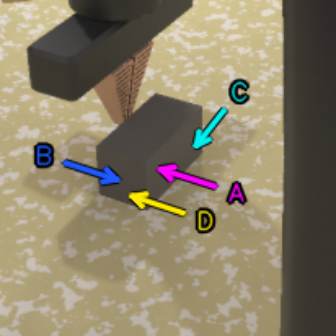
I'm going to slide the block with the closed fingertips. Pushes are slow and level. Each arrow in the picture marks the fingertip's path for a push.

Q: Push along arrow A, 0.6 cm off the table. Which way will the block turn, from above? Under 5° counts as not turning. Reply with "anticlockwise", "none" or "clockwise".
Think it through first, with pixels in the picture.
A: The push goes from (214, 186) to (160, 169).
In the picture, it goes mostly left.
The center of mass is at (151, 149). Projected to the push's height, it's at (152, 165).
The push's line passes through the center of mass.
Pushing left, through the center of mass, slides it with almost no turn.
Answer: none
